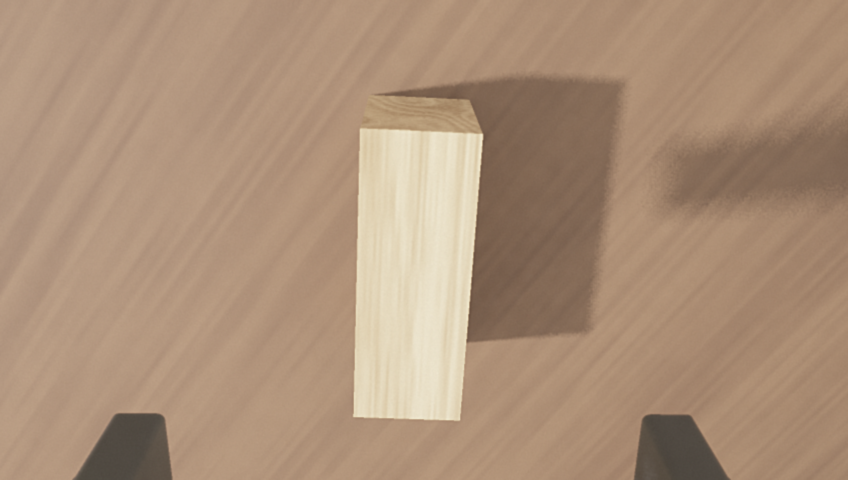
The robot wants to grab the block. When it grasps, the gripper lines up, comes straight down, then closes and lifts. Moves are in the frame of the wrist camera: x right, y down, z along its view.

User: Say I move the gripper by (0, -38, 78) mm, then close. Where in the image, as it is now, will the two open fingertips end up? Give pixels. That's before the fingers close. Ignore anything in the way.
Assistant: (270, 229) and (554, 231)

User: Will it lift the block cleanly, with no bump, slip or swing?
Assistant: Yes

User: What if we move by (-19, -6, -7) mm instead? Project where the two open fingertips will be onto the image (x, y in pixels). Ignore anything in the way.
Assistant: (31, 436) and (523, 436)

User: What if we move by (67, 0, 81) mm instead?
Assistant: (525, 375) and (802, 376)

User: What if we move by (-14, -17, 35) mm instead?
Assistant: (160, 330) and (520, 332)

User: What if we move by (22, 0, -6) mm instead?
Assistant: (301, 478) and (787, 478)

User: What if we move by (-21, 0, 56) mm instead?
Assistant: (159, 394) and (478, 394)

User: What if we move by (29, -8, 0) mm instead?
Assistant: (352, 415) and (812, 416)
